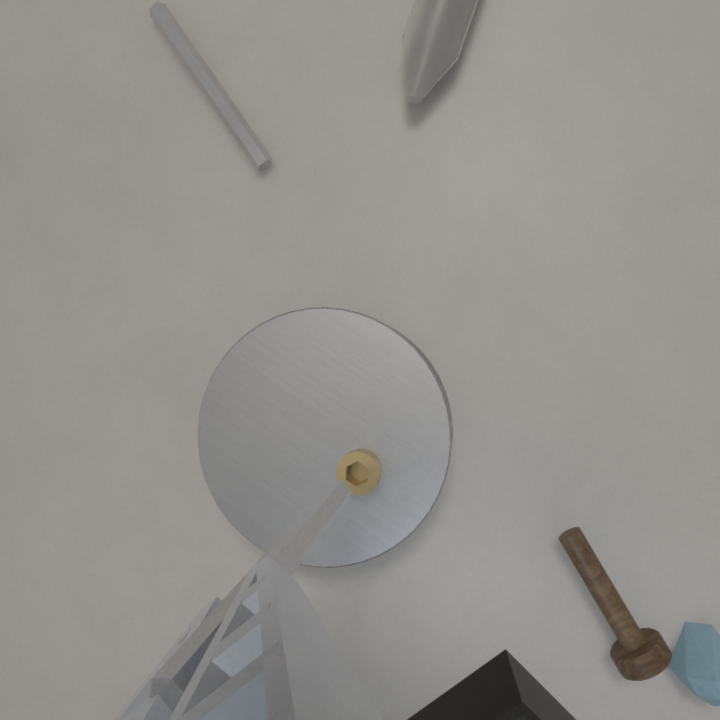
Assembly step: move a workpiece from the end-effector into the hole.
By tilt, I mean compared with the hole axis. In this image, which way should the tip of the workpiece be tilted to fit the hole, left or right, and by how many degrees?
Left, 9 degrees
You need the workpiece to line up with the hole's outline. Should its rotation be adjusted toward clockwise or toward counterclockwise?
It should be adjusted toward counterclockwise.
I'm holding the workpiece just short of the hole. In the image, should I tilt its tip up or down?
Down
